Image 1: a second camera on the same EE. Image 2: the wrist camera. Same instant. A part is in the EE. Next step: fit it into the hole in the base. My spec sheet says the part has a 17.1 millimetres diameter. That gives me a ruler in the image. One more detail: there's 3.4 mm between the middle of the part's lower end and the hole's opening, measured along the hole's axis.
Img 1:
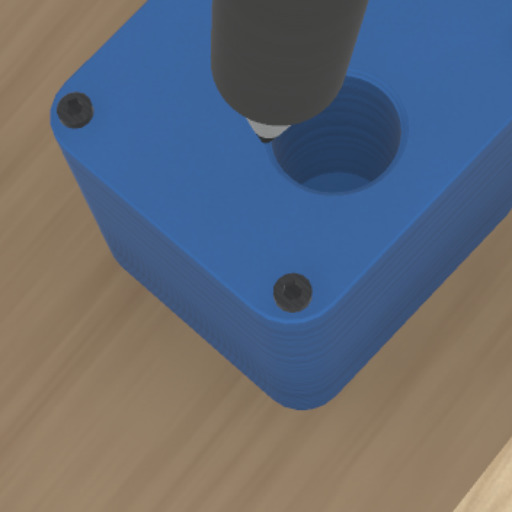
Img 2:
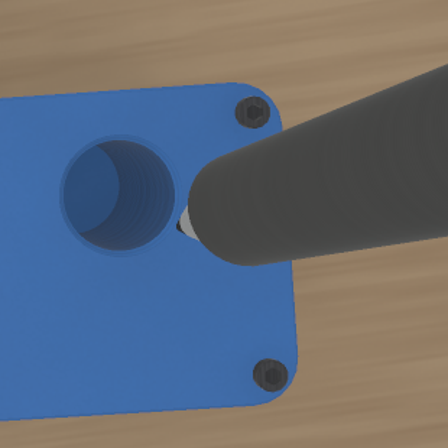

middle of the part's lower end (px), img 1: x=265, y=138
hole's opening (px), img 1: x=335, y=129
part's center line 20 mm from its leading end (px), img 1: x=275, y=82
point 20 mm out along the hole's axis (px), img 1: x=334, y=56
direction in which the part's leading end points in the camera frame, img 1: [0.02, 0.12, 0.99]
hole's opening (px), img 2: x=120, y=195
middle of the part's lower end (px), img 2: x=180, y=226
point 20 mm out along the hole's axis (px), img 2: x=159, y=203
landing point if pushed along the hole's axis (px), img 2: x=174, y=224
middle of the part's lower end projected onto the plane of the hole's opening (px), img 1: x=267, y=148

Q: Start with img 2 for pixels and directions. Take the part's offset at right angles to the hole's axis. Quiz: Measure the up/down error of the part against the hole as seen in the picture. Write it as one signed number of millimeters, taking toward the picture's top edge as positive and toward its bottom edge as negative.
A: -3.0 mm

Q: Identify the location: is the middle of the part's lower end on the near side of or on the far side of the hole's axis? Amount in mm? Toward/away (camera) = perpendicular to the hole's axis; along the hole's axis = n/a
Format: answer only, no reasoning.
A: 10.1 mm to the far side

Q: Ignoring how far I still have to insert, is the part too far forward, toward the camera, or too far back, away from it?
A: It's too far back.
